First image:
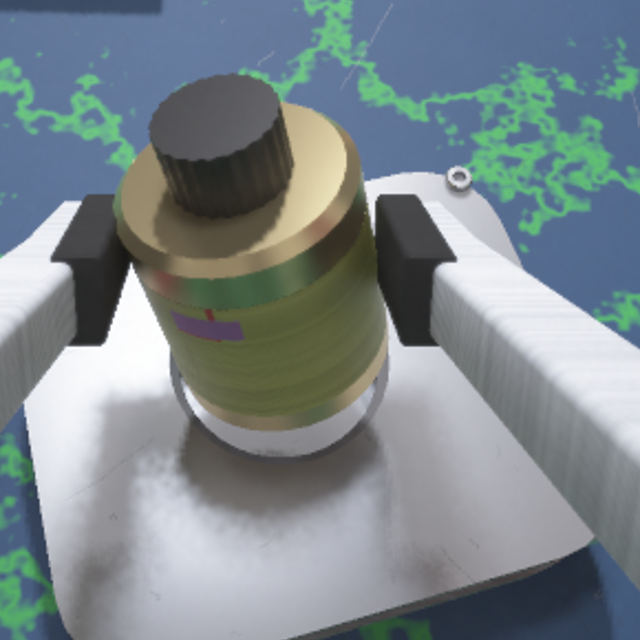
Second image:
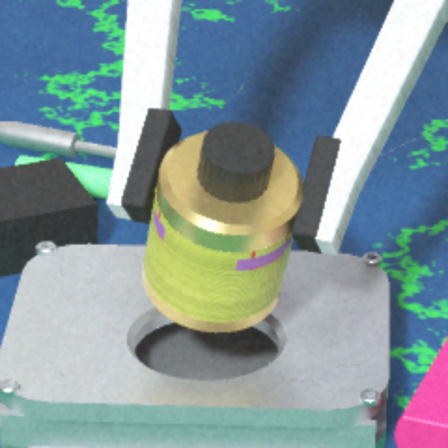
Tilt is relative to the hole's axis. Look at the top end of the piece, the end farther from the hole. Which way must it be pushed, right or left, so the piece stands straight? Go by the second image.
Left
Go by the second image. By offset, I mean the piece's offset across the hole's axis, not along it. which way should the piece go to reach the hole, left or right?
left
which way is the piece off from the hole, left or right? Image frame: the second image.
right
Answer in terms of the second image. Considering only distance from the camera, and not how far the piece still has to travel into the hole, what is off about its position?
It is too far from the camera
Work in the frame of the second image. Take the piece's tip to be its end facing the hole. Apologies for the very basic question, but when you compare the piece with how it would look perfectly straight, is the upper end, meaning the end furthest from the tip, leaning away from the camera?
No
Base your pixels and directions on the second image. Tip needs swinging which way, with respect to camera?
Toward the camera.
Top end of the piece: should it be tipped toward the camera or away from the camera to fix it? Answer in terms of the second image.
away
